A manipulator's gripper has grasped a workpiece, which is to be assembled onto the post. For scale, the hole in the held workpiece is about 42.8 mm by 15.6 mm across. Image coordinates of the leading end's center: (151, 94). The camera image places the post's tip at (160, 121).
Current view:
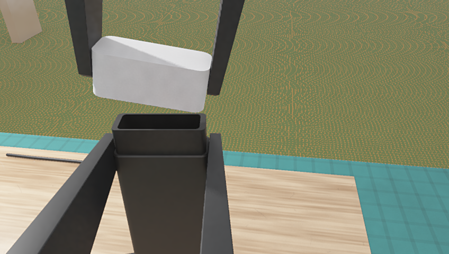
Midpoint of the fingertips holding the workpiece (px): (152, 80)
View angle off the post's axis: 58°
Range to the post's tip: 16.5 cm
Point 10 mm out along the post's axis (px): (157, 102)
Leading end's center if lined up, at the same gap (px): (156, 94)
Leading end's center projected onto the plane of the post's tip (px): (155, 120)

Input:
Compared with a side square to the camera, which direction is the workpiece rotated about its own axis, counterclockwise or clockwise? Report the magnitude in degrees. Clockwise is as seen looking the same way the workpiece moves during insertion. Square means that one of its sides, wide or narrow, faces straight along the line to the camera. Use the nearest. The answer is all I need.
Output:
10° clockwise

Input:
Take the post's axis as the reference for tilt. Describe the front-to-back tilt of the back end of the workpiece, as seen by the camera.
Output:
Leaning toward the camera

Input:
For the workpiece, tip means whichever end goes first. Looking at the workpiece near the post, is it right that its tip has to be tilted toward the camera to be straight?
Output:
Yes

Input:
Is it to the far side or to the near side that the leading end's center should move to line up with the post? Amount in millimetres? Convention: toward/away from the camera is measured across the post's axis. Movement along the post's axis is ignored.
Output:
1.0 mm to the near side

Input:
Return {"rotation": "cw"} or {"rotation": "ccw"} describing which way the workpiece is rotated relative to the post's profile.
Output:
{"rotation": "cw"}

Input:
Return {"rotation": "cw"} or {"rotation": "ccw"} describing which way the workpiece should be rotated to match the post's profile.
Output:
{"rotation": "ccw"}
